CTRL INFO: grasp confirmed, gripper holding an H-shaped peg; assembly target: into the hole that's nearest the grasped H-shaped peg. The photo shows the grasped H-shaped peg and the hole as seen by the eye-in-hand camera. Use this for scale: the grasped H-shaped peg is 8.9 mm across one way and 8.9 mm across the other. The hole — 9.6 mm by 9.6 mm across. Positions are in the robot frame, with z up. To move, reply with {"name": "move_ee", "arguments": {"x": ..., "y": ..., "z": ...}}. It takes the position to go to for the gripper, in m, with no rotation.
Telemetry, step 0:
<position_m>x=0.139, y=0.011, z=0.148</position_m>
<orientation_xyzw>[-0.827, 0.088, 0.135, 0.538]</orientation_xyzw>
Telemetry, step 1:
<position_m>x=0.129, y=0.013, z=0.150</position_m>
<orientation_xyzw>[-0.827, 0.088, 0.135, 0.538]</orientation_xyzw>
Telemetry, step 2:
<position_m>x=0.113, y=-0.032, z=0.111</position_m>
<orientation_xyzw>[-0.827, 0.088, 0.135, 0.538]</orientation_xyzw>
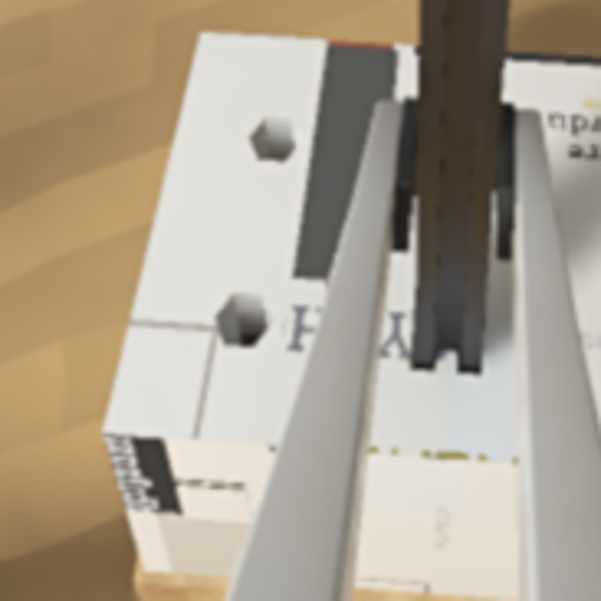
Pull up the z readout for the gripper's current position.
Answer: 0.111
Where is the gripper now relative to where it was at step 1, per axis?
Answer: x=-0.016, y=-0.045, z=-0.039
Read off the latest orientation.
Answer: [-0.827, 0.088, 0.135, 0.538]
